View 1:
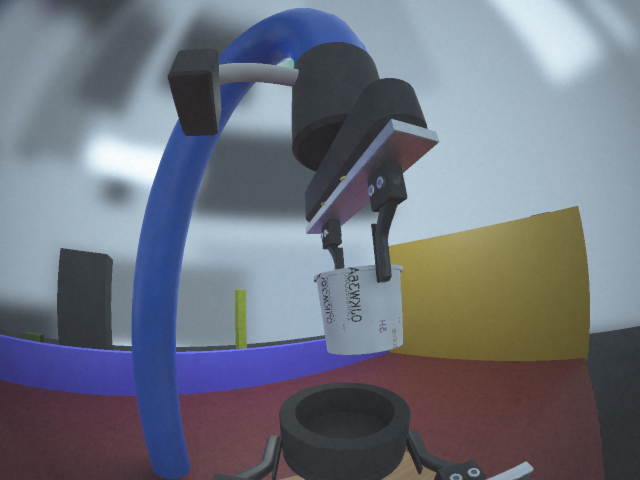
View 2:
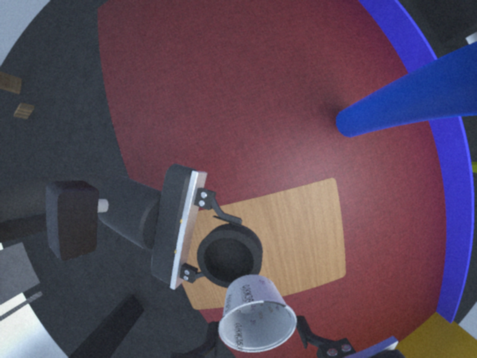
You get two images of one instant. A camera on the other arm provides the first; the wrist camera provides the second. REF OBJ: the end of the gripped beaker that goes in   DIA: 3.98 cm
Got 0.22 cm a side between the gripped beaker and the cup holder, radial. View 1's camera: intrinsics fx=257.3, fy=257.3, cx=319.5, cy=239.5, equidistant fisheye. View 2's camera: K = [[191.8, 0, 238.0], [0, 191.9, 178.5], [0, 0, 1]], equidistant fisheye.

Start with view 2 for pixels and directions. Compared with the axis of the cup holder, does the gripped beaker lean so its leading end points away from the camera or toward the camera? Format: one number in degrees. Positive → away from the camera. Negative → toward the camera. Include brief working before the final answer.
Leading end at [251, 295]
30 mm back along its center line: [256, 319]
If it were straight, that would be at [247, 320]
The difference has a component of 2.1 px toward the camera
At about 1.05 px/mm, that's 2.1 / 1.05 = 2.0 mm
Its tail end leans asin(2.0 / 30) = 4° that way, so its leading end points away from the camera
Answer: 4

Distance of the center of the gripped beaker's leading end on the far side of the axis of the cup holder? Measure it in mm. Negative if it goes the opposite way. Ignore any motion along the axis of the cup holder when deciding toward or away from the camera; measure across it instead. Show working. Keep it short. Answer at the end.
View 2: leading end at [251, 295], cup holder at [228, 261]
View 1: leading end at [365, 347], cup holder at [344, 409]
Let g be the gap along the axis, d the offset away from view 2's camera, and s the offset to the right in view 2
s ≈ 26.6 mm
In view 2 it looks 18.1 mm out along the axis: 0.48 g + 0.87 d - 0.14 s = 18.1
In view 1 it looks 33.1 mm out along the axis: 0.84 g + 0.07 d + 0.54 s = 33.1
Solving: g = 21.2 mm, d = 13.4 mm
Answer: 13.4

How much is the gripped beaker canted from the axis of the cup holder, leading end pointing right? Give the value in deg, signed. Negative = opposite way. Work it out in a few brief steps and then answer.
Leading end at [251, 295]
30 mm back along its center line: [256, 319]
If it were straight, that would be at [247, 320]
The difference has a component of 8.8 px right
At about 1.52 px/mm, that's 8.8 / 1.52 = 5.8 mm
Its tail end leans asin(5.8 / 30) = 11° that way, so its leading end points left
Answer: -11

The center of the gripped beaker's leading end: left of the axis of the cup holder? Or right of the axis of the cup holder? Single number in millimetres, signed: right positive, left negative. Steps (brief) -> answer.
Leading end at [251, 295], cup holder at [228, 261]
Gap along the axis ≈ 21.3 mm
Pushed straight in, it lands at [253, 282]
Its miss has a component of 30.6 px right
Scale that way ≈ 1.15 px/mm
Offset = 30.6 / 1.15 = 26.6 mm
Answer: 26.6

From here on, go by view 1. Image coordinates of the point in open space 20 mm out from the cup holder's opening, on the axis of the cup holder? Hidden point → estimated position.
[345, 371]

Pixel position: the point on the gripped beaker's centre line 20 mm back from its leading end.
[361, 310]

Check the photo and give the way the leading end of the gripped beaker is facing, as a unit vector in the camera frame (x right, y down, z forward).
[0.08, 0.96, -0.28]

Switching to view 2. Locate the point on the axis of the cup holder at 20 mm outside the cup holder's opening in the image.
[222, 272]

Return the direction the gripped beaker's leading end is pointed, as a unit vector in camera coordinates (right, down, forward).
[-0.05, -0.01, 1.00]

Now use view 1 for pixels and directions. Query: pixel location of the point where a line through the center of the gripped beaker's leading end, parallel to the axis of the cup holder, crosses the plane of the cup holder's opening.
[364, 382]

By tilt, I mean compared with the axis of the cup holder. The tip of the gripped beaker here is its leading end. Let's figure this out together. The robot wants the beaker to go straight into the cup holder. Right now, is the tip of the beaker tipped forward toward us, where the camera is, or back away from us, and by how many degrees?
Forward toward us, 10 degrees.
